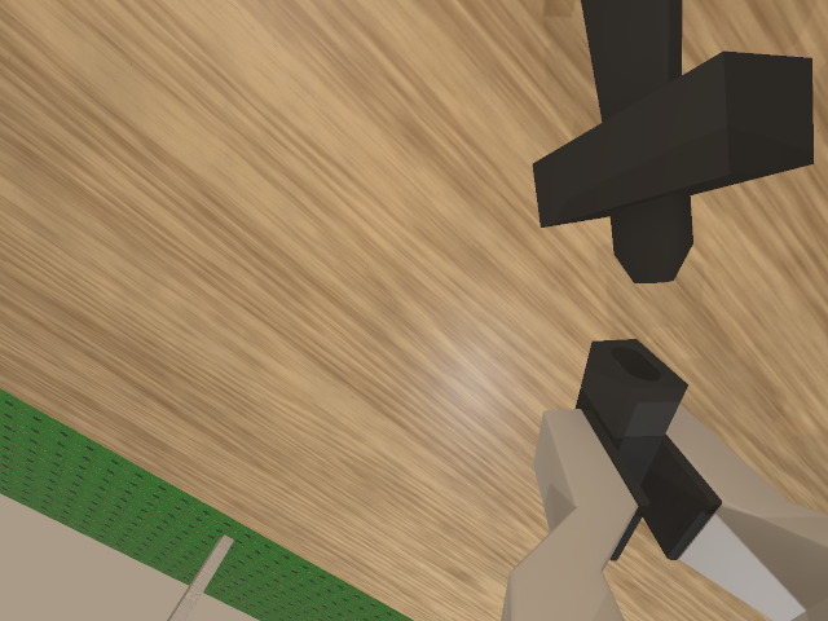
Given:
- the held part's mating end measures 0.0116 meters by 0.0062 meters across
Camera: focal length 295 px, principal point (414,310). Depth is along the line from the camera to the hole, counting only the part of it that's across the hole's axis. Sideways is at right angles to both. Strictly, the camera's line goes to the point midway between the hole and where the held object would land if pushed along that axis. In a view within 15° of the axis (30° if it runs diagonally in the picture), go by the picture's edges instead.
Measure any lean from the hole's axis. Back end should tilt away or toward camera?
toward

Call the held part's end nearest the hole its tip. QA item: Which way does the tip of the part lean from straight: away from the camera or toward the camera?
The tip leans 12.2° toward the camera.

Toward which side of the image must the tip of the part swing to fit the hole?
Left

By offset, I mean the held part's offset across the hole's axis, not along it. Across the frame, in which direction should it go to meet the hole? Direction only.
right

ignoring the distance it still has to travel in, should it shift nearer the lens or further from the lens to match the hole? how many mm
further from the lens, 5 mm

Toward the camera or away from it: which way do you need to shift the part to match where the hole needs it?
Away
